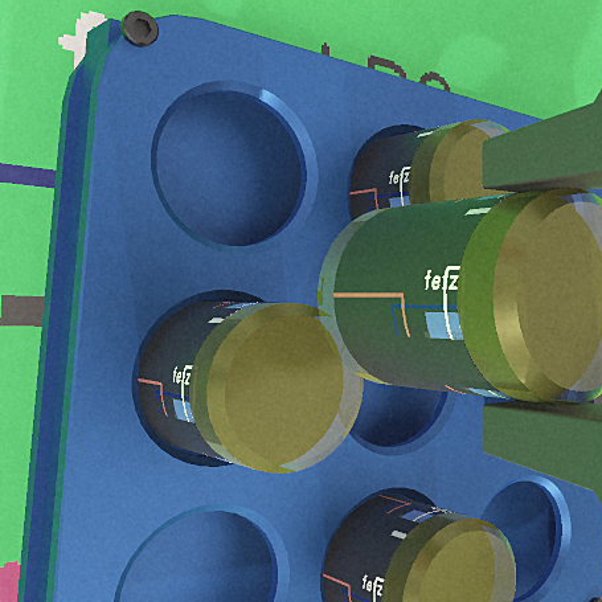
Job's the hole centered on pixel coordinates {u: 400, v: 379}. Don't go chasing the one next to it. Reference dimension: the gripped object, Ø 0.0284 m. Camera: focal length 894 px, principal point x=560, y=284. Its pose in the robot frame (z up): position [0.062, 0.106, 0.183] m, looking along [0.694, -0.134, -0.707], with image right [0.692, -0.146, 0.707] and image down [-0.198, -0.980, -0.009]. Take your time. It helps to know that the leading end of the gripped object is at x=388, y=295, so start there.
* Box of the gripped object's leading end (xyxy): [322, 221, 447, 370]
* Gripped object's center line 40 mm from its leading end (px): x=566, y=296
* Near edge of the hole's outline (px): x=341, y=377
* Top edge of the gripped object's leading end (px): x=394, y=222
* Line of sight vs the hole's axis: 35 degrees
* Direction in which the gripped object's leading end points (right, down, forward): [-0.72, 0.01, 0.70]
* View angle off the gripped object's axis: 35 degrees
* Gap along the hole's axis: 40 mm
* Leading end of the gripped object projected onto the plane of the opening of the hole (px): x=270, y=295

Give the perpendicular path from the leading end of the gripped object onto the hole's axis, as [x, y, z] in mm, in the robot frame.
[26.0, -24.2, 0.0]

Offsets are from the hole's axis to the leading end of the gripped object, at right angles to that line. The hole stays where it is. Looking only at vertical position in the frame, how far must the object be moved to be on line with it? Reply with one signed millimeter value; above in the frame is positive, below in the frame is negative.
-15 mm

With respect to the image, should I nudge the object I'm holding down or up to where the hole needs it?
down

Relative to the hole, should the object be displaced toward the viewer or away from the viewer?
Away from the viewer

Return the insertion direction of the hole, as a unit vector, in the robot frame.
[0.00, 0.00, -1.00]

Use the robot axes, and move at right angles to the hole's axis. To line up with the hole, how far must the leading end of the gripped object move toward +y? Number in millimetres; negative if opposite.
-24
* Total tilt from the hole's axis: 1 degree
